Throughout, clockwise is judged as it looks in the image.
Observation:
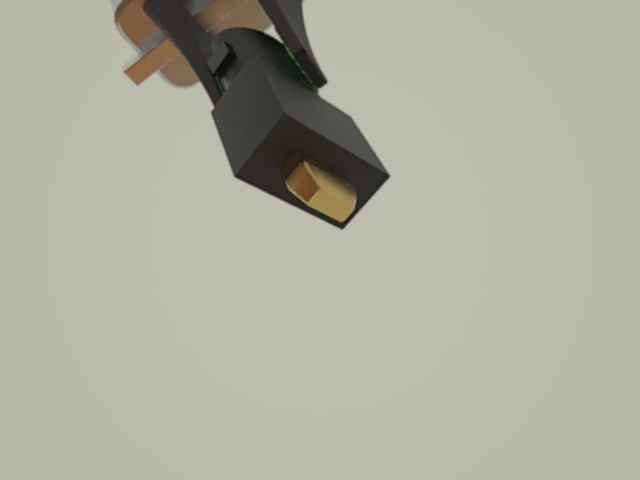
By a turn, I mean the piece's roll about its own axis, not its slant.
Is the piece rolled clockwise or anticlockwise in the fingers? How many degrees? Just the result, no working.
Anticlockwise, 18 degrees
